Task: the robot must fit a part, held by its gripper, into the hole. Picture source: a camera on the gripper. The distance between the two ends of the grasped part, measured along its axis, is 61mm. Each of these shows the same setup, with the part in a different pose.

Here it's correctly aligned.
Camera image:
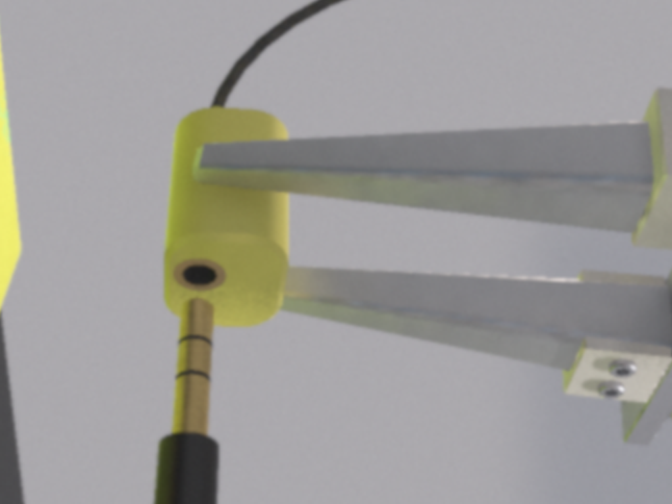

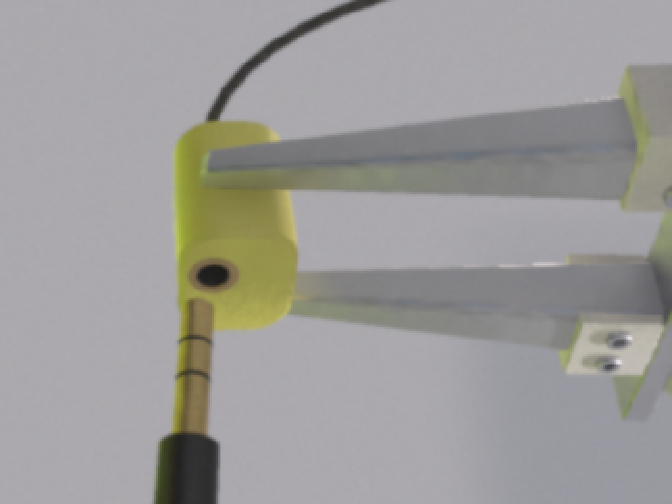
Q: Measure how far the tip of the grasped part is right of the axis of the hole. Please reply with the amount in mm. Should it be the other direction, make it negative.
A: -3.4
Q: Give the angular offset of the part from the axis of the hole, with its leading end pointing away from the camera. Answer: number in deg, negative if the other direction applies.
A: -5
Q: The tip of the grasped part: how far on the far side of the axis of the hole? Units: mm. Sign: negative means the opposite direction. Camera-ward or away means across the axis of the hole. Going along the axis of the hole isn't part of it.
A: -4.2
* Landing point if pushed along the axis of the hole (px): [195, 262]

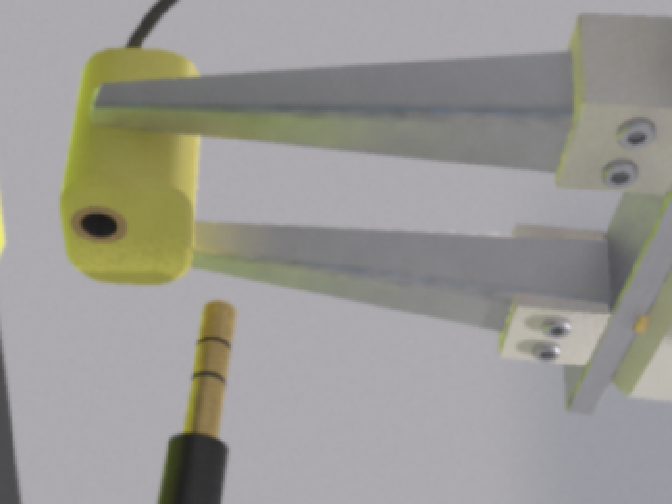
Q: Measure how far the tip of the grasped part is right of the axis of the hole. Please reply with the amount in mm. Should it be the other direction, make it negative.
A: 23.5
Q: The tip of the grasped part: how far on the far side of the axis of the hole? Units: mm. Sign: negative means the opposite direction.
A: 13.1
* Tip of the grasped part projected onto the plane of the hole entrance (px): [221, 281]

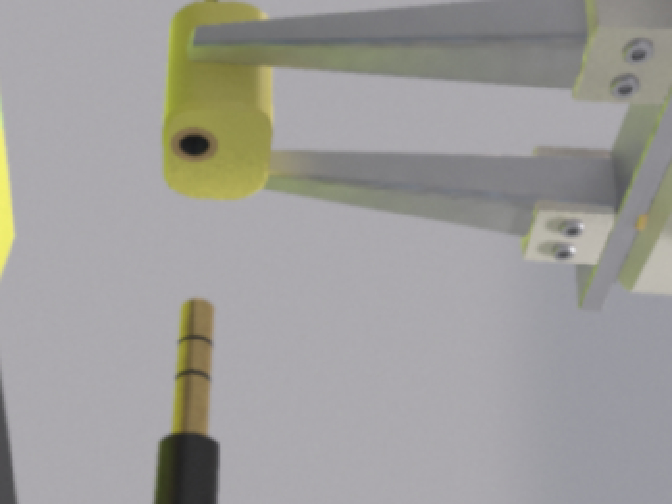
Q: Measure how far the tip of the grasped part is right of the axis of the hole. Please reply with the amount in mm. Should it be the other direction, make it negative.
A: 2.1
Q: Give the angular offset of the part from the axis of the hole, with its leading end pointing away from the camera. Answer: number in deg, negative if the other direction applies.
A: 0
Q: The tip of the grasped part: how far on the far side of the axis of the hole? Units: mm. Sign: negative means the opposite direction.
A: -2.5
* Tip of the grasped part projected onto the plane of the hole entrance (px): [204, 136]

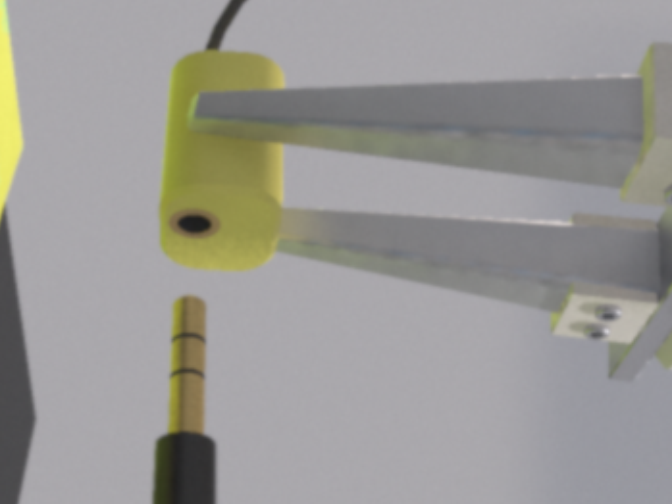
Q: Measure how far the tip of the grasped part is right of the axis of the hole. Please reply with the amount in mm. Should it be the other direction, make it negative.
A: 0.0
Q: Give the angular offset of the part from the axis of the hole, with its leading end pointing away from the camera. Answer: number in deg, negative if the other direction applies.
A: 6
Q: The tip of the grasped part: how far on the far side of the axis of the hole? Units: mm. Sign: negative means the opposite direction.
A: 0.0
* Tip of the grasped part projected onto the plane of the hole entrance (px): [194, 223]

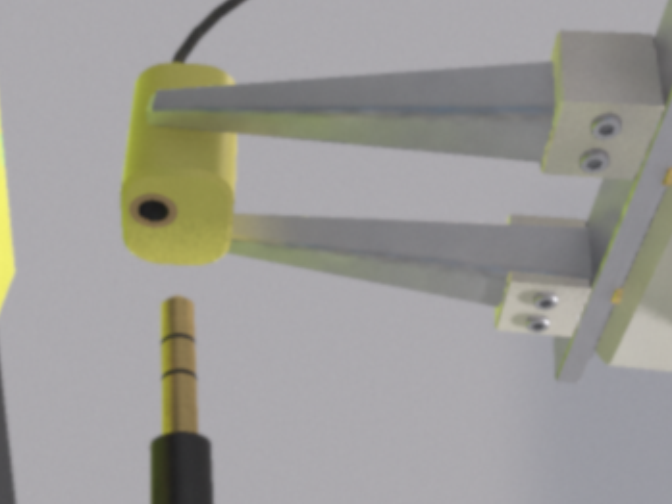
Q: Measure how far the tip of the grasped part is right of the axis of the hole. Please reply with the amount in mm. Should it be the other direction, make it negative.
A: 6.3
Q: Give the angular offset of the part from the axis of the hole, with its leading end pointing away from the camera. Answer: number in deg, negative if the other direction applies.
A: -3
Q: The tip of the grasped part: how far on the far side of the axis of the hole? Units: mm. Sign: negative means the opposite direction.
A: -5.6
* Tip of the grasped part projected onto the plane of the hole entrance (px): [185, 194]

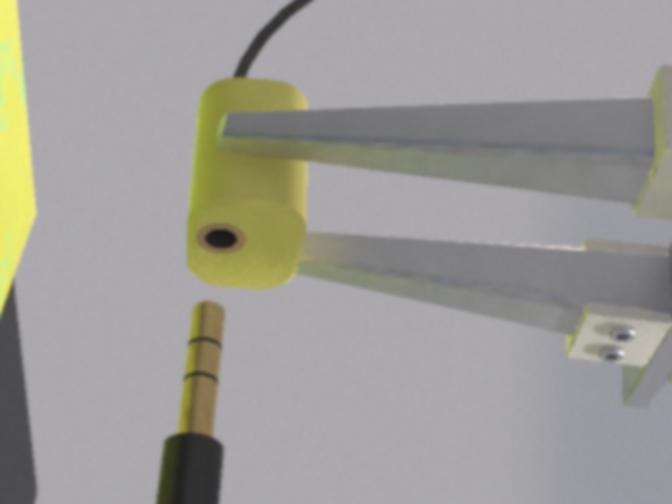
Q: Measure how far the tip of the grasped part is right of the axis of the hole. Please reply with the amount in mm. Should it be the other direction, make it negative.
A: -1.4
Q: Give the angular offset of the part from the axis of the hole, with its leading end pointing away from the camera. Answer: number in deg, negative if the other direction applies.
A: 3
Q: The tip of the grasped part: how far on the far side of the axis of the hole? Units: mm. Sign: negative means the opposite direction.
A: -3.6
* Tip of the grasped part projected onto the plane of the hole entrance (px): [215, 227]

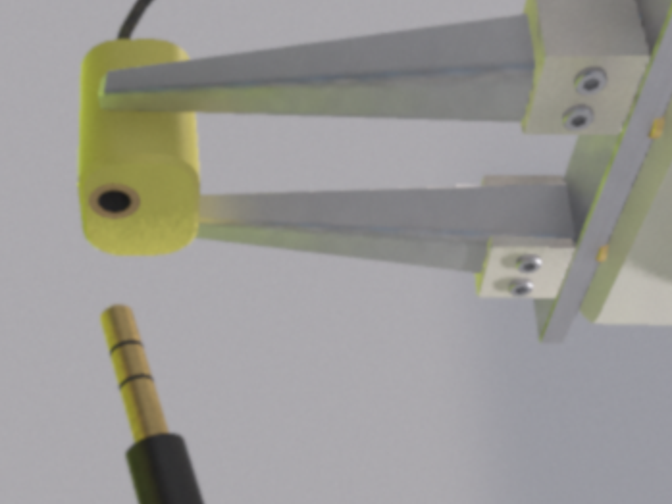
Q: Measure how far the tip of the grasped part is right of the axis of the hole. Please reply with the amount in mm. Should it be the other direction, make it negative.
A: 0.1
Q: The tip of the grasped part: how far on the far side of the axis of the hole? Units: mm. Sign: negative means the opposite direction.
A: 5.0
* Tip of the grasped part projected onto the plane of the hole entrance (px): [114, 218]
